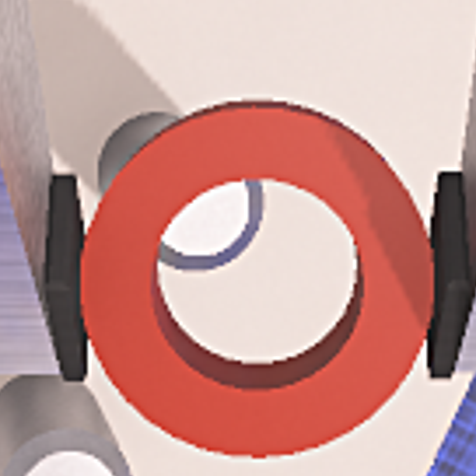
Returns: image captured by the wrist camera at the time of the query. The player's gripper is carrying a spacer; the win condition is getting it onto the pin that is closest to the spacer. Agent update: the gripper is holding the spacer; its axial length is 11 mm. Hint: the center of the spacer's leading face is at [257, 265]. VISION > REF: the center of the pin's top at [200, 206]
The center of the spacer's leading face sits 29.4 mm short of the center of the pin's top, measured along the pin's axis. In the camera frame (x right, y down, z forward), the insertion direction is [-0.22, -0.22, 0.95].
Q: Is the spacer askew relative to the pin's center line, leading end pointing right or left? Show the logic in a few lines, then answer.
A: Leading end at [257, 265]
10 mm back along its center line: [257, 284]
If it were straight, that would be at [282, 286]
The difference has a component of 24.8 px left
At about 11.91 px/mm, that's 24.8 / 11.91 = 2.1 mm
Its tail end leans asin(2.1 / 10) = 12° that way, so its leading end points right
Answer: Right
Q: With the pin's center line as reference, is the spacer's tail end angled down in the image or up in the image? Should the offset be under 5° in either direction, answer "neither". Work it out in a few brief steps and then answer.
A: Leading end at [257, 265]
10 mm back along its center line: [257, 284]
If it were straight, that would be at [282, 286]
The difference has a component of 2.5 px up in the image
At about 11.97 px/mm, that's 2.5 / 11.97 = 0.2 mm
Its tail end leans asin(0.2 / 10) = 1° that way, so its leading end points down in the image
Answer: neither
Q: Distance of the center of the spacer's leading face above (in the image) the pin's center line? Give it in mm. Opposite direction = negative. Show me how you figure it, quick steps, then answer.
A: Leading end at [257, 265], pin at [200, 206]
Gap along the axis ≈ 29.4 mm
Pushed straight on, it lands at [198, 216]
Its miss has a component of 10.3 px down in the image
Scale that way ≈ 9.55 px/mm
Offset = 10.3 / 9.55 = 1.1 mm
Answer: -1.1
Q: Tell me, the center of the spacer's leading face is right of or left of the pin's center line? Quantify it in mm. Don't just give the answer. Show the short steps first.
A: Leading end at [257, 265], pin at [200, 206]
Gap along the axis ≈ 29.4 mm
Pushed straight on, it lands at [198, 216]
Its miss has a component of 2.0 px left
Scale that way ≈ 9.49 px/mm
Offset = 2.0 / 9.49 = 0.2 mm
Answer: Left, 0.2 mm
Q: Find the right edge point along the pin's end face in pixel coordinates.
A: [249, 205]
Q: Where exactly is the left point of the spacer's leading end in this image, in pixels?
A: [92, 266]
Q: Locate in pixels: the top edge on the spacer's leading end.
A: [256, 99]
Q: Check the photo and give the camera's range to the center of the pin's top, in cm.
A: 18.0 cm
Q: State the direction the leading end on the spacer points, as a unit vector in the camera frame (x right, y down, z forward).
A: [-0.01, -0.20, 0.98]
